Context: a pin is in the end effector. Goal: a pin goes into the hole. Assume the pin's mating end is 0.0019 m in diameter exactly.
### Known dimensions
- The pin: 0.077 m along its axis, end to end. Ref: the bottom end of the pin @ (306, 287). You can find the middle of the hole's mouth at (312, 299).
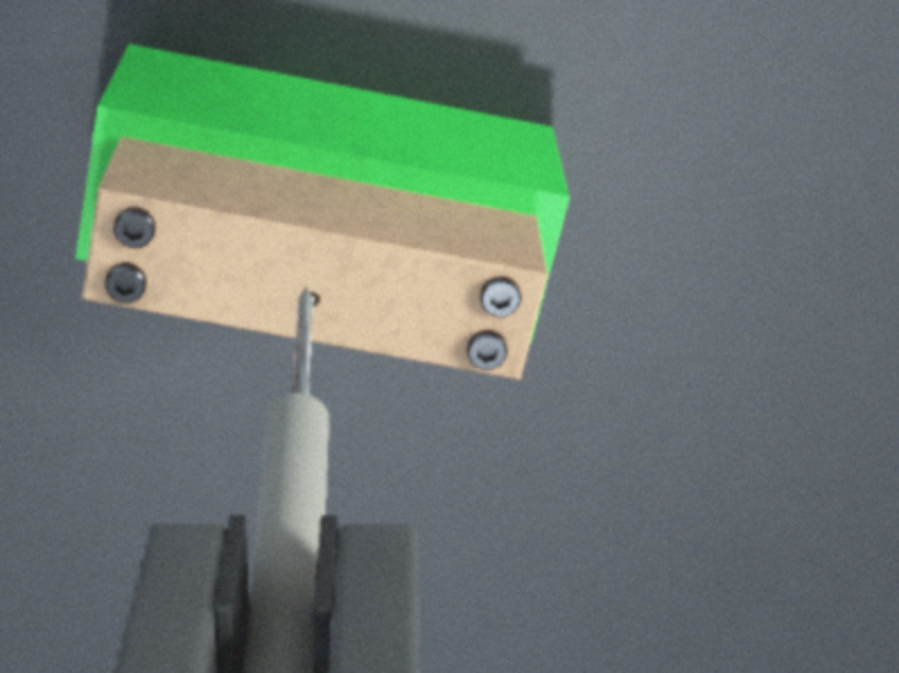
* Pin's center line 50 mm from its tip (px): (289, 551)
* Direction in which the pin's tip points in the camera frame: [-0.01, -0.49, 0.87]
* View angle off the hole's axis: 25 deg
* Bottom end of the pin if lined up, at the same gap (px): (307, 343)
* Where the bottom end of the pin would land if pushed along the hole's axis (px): (311, 245)

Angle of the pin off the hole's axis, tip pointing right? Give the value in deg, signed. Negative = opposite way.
-2

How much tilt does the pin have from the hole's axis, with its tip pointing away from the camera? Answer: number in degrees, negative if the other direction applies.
-6

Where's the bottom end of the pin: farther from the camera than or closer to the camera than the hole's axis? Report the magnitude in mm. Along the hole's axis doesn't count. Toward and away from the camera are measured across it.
Closer, 7.8 mm

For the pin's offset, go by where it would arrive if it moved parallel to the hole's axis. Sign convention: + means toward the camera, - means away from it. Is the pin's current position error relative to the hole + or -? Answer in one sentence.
The error is +.

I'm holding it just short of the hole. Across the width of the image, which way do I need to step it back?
To the right.

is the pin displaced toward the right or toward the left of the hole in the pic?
toward the left
